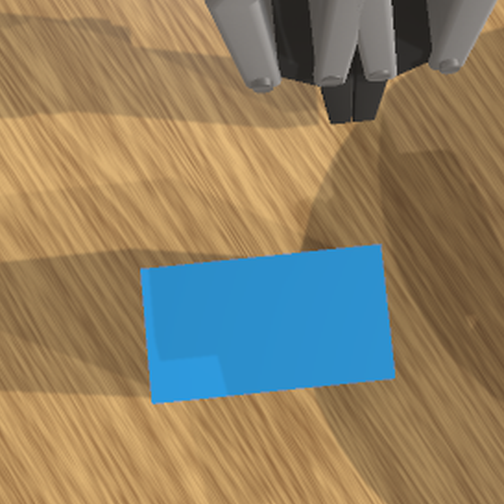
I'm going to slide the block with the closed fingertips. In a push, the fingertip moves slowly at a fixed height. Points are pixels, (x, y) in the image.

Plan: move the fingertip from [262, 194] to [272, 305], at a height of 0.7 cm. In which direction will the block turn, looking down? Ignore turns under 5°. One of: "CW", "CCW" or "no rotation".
no rotation
